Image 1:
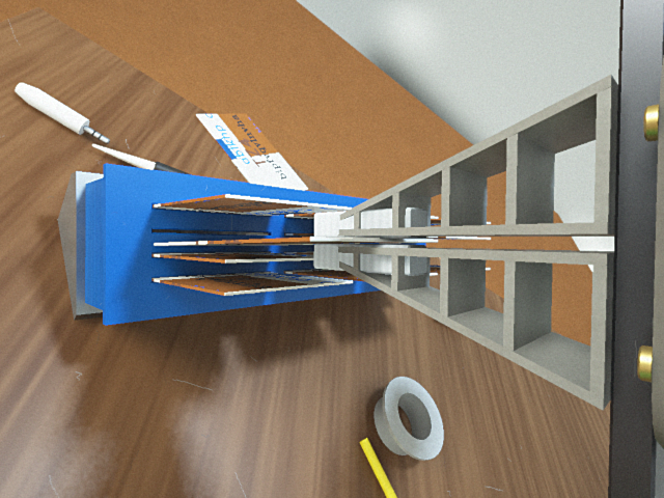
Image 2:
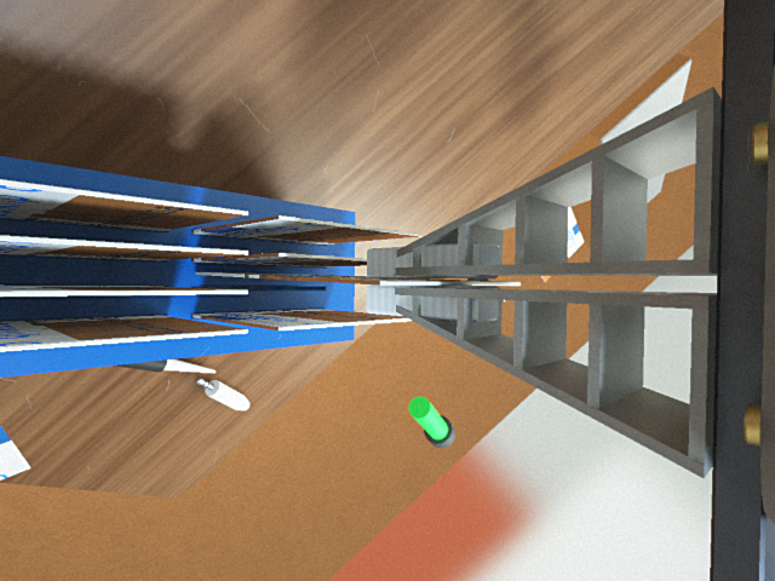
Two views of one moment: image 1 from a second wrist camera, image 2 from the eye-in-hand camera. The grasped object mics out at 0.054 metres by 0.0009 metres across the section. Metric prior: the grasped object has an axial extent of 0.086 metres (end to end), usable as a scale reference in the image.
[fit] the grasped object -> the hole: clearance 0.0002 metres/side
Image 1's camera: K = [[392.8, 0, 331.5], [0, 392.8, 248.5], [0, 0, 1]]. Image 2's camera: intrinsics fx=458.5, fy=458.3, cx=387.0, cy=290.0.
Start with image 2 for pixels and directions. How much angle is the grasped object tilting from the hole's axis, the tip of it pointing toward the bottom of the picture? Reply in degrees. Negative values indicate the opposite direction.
-1.5

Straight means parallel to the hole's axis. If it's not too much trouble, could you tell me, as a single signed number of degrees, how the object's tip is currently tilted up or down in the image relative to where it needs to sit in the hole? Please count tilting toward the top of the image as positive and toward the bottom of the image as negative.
+1.5°

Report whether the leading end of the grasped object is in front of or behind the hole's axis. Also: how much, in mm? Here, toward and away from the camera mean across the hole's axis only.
Behind, 0.2 mm

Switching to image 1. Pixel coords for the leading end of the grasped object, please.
(220, 244)

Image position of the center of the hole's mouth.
(219, 232)

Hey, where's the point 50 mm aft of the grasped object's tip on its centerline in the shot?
(297, 242)

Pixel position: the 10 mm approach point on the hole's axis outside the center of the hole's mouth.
(231, 232)

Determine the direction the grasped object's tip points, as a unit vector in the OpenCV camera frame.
[-0.71, 0.00, 0.70]

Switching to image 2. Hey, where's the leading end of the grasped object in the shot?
(269, 274)

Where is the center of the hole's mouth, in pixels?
(266, 288)

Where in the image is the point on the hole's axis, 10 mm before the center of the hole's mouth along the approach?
(281, 288)

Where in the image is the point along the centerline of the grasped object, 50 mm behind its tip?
(360, 278)

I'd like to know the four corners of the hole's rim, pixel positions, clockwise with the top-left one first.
(195, 286), (323, 286), (323, 289), (195, 290)

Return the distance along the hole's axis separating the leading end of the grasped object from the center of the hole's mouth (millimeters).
1.3 mm

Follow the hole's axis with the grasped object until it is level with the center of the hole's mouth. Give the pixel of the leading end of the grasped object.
(267, 274)

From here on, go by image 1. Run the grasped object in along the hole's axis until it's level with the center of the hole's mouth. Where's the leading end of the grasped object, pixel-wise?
(218, 244)
